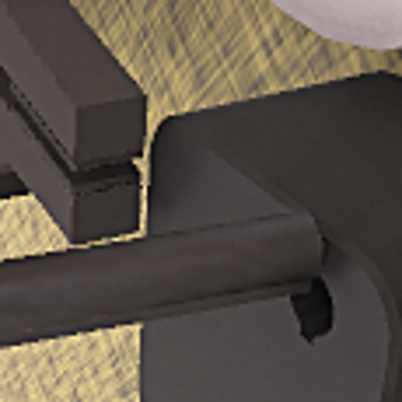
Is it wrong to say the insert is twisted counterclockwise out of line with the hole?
No

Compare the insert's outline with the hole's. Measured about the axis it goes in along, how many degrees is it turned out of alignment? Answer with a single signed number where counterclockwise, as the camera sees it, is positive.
+11.8 degrees

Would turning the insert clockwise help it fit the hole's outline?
Yes.

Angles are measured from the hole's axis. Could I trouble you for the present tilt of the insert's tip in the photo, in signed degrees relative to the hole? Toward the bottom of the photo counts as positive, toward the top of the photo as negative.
+5.3°

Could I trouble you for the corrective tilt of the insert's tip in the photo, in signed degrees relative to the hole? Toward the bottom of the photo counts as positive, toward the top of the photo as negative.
-5.3°

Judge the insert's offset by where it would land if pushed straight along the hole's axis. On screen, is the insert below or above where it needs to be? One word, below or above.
above

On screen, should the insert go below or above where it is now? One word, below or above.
below

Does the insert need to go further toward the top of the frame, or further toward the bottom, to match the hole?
Further toward the bottom

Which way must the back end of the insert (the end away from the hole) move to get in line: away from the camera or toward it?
Toward it

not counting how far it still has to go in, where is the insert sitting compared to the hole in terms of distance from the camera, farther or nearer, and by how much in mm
nearer, 5.4 mm

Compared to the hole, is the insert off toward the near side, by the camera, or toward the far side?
Toward the near side, 5.4 mm.
